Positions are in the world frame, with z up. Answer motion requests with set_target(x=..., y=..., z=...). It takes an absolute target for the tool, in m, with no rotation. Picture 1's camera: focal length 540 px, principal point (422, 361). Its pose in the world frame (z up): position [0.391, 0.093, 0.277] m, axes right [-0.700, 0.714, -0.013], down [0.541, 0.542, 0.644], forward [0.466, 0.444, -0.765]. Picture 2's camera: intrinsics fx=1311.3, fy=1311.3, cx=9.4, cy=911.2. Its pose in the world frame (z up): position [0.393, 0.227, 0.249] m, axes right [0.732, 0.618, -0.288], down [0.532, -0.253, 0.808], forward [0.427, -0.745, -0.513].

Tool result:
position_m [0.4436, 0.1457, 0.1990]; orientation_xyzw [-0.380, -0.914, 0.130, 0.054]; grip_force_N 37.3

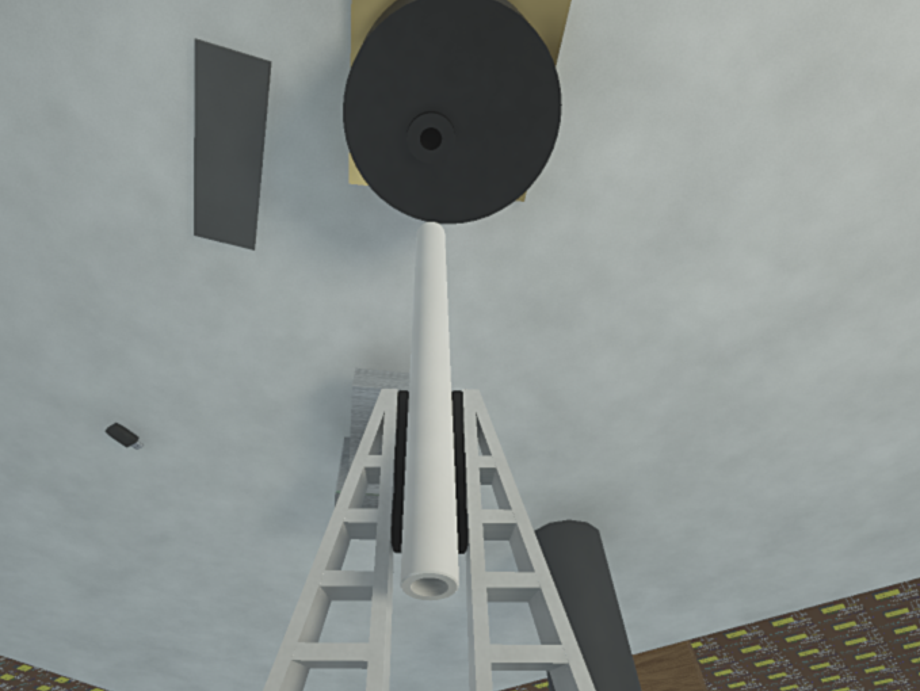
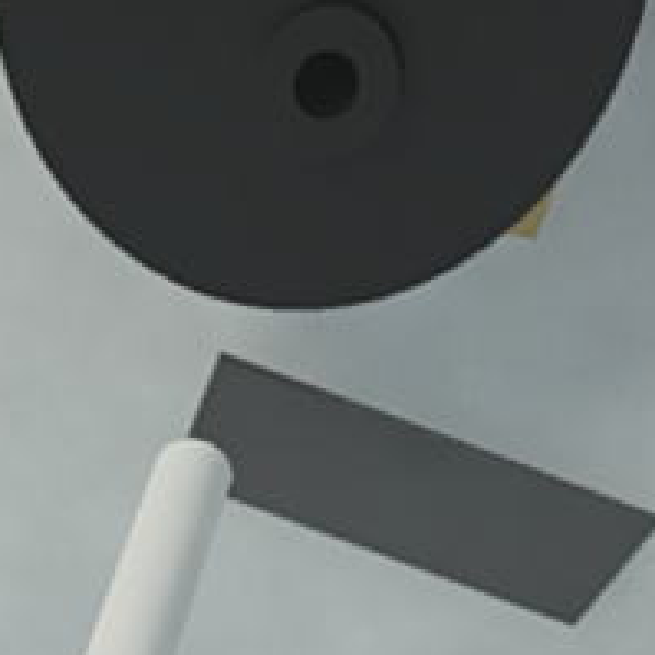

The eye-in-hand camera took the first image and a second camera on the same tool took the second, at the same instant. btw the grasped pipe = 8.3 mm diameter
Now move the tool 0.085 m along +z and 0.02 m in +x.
set_target(x=0.4636, y=0.1457, z=0.2840)
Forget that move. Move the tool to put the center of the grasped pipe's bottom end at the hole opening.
set_target(x=0.4437, y=0.1458, z=0.1125)
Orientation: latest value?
[-0.380, -0.914, 0.130, 0.054]
